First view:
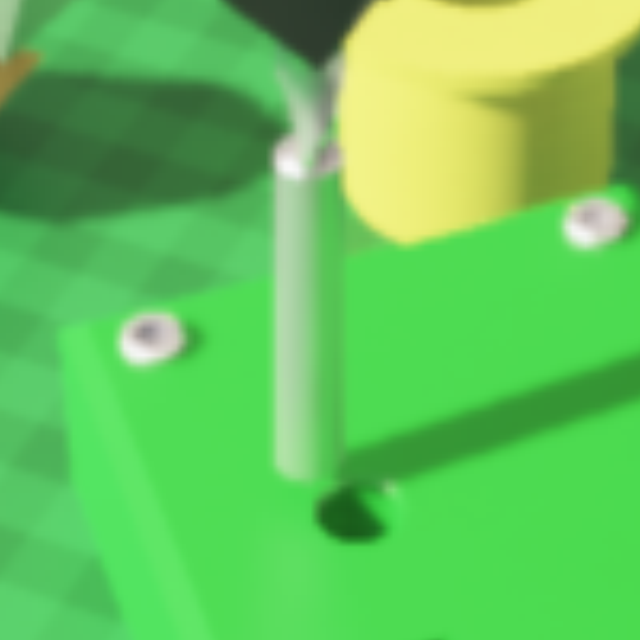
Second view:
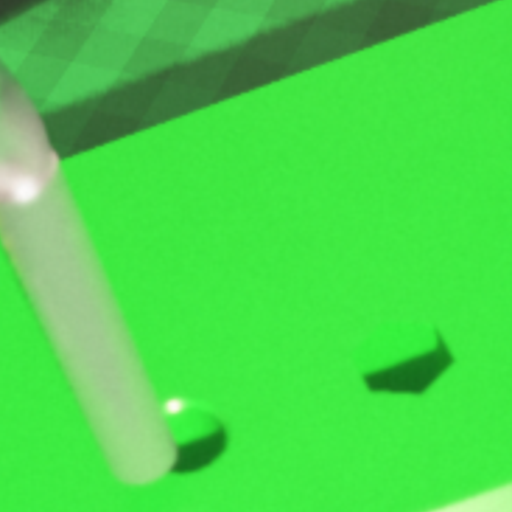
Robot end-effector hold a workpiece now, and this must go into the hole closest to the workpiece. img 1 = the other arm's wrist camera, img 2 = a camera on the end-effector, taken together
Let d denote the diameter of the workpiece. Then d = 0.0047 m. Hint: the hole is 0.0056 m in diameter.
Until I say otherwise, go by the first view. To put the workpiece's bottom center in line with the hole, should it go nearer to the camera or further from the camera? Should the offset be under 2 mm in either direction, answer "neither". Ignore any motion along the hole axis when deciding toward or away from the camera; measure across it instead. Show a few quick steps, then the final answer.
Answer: The first view: bottom at (309, 463), hole at (359, 509)
The second view: bottom at (144, 459), hole at (184, 436)
Let g be the gap along the axis, d the offset away from the first view's camera, and s the offset to the right in the first view
s ≈ -3.3 mm
In the first view it looks 3.3 mm out along the axis: 0.66 g + 0.75 d + 0.01 s = 3.3
In the second view it looks -3.0 mm across the axis (right is positive): -0.98 d + 0.18 s = -3.0
Solving: g = 2.3 mm, d = 2.5 mm
=> nearer

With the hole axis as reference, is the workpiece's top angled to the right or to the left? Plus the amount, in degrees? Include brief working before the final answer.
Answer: Bottom at (309, 463)
30 mm back along its center line: (310, 116)
If it were straight, that would be at (300, 146)
The difference has a component of 10.4 px to the right
At about 15.74 px/mm, that's 10.4 / 15.74 = 0.7 mm
Its top leans asin(0.7 / 30) = 1° that way, so its bottom points to the left
=> 1 degree right

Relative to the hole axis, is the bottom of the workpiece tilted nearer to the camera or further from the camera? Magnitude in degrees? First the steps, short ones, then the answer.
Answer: Bottom at (309, 463)
30 mm back along its center line: (310, 116)
If it were straight, that would be at (300, 146)
The difference has a component of 30.7 px further from the camera
At about 10.47 px/mm, that's 30.7 / 10.47 = 2.9 mm
Its top leans asin(2.9 / 30) = 6° that way, so its bottom points nearer to the camera
=> 6 degrees nearer
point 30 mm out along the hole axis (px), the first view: (354, 196)
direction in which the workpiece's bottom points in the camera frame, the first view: [-0.09, 0.84, 0.54]
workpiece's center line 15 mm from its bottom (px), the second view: (79, 312)
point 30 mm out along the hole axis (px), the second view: (102, 112)
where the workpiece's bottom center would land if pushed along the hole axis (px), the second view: (150, 479)
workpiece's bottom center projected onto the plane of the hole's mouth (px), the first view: (310, 486)
